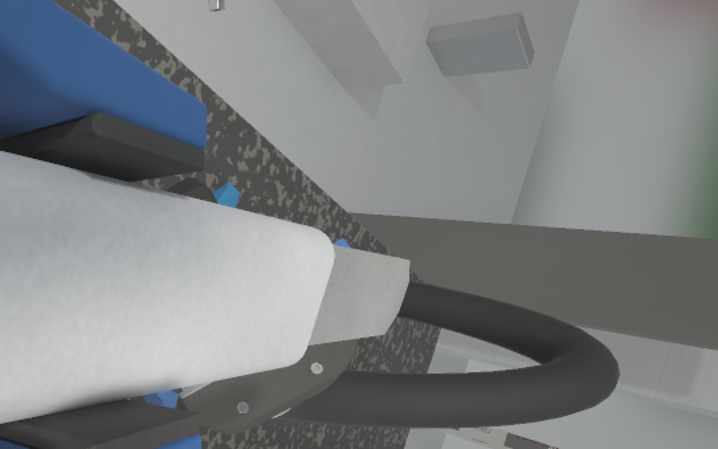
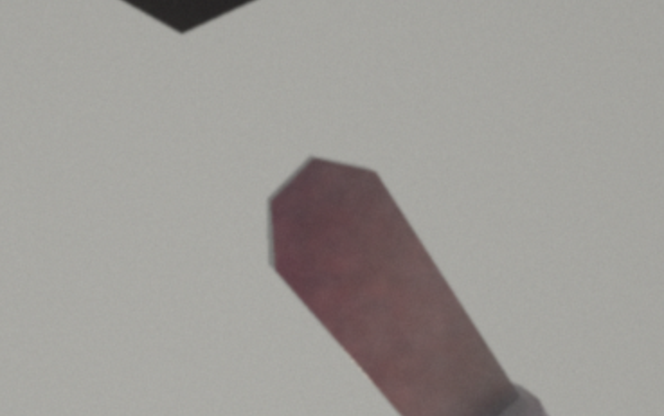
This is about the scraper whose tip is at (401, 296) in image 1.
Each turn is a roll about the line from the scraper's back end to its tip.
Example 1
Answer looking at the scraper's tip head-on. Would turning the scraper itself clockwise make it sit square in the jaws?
Yes

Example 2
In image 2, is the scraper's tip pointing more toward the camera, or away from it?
Toward

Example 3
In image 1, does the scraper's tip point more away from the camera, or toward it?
Away

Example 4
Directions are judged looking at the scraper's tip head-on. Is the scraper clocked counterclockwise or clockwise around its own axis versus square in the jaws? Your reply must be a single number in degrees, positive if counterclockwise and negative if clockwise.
16

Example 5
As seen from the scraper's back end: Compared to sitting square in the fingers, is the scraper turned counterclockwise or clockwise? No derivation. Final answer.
Clockwise
